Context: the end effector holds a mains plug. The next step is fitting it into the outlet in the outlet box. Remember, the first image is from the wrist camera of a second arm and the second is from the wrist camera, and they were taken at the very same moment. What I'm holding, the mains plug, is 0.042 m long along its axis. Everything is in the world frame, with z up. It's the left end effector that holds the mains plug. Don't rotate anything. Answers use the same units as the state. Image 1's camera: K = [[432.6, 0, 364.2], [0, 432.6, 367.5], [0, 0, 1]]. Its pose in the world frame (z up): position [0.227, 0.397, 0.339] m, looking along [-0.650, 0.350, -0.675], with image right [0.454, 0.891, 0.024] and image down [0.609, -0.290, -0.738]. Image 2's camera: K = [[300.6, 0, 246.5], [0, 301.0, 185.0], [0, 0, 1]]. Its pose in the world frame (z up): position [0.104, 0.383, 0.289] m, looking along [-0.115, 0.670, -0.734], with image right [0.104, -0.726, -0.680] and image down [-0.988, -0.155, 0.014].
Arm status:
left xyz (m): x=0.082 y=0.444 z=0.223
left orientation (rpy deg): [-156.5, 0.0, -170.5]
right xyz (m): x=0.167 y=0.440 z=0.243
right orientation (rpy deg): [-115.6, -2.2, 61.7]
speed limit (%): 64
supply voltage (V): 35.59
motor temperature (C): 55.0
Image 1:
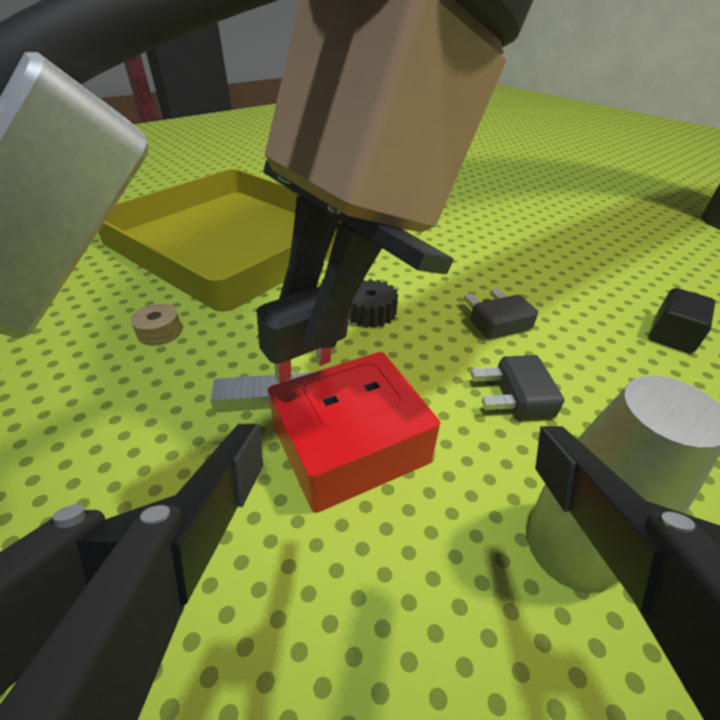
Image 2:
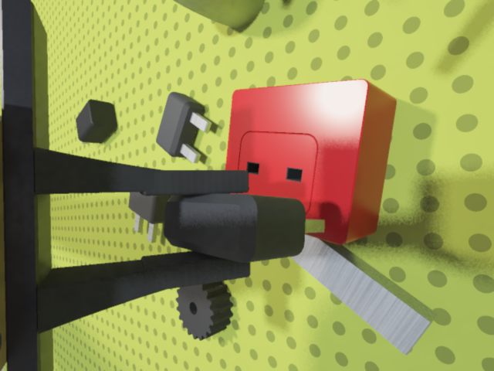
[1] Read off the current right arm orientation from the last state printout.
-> [-115.6, -2.2, 61.7]
